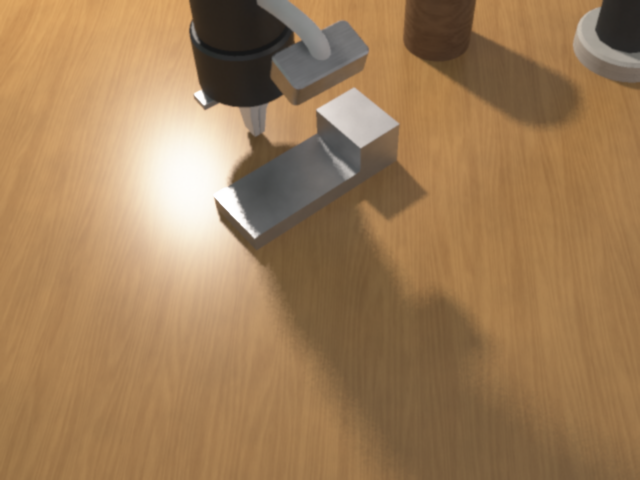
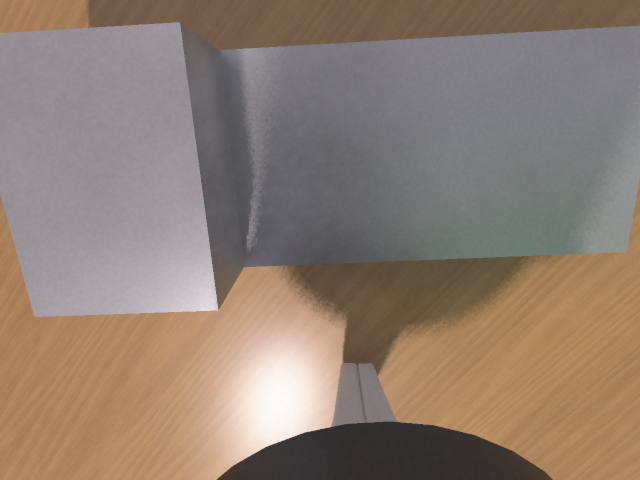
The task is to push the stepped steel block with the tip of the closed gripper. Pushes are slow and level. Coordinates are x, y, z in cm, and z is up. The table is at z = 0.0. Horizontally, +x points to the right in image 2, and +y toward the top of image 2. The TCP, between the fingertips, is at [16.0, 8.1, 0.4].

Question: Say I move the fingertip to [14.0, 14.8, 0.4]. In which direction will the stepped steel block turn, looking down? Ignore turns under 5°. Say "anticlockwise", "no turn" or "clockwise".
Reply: no turn

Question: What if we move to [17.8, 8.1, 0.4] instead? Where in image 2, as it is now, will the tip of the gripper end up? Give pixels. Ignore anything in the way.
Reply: [408, 384]

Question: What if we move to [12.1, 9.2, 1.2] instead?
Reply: [234, 368]
